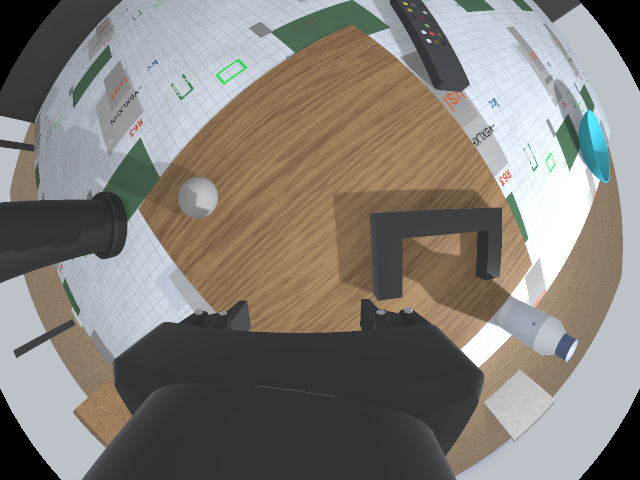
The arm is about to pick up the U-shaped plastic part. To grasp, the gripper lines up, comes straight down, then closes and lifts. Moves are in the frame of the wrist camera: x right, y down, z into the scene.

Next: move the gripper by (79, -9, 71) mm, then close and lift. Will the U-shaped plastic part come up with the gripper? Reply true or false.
true
